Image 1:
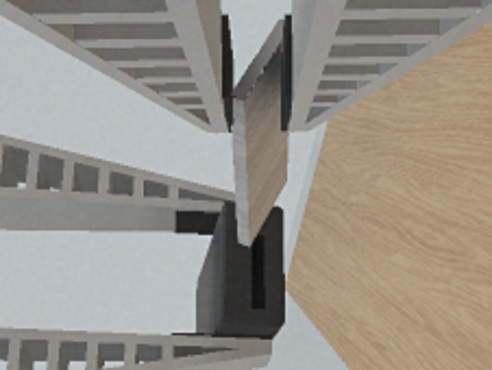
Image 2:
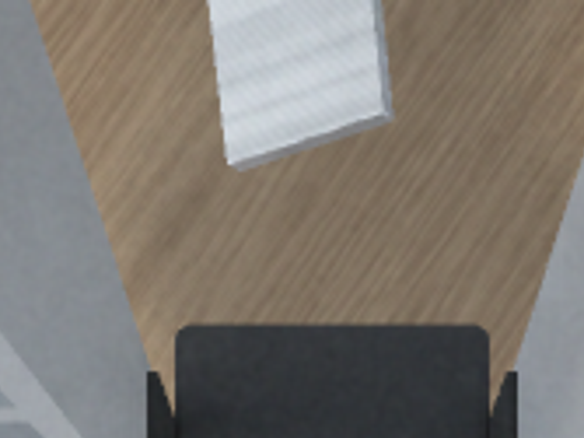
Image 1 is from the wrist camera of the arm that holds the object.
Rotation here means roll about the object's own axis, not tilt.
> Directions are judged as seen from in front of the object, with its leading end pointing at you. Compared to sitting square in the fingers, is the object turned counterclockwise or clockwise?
Counterclockwise
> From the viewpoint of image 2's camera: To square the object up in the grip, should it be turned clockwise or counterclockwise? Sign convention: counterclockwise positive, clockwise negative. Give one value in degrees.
-27
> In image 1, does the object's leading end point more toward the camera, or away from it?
Away
